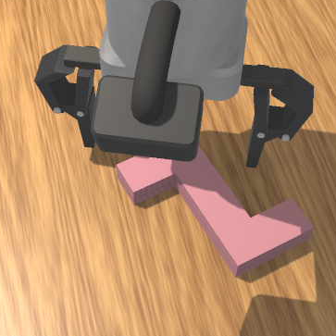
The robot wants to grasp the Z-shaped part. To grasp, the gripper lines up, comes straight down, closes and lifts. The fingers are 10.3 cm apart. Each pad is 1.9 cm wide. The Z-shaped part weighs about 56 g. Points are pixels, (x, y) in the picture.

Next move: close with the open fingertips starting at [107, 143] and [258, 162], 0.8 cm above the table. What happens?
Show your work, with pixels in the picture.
Way in: clear.
The fingers overlap it by 0.8 cm from their tips.
They meet a corner or a slope.
That's too steep for friction to hold.
Answer: It slips out as the fingers close.
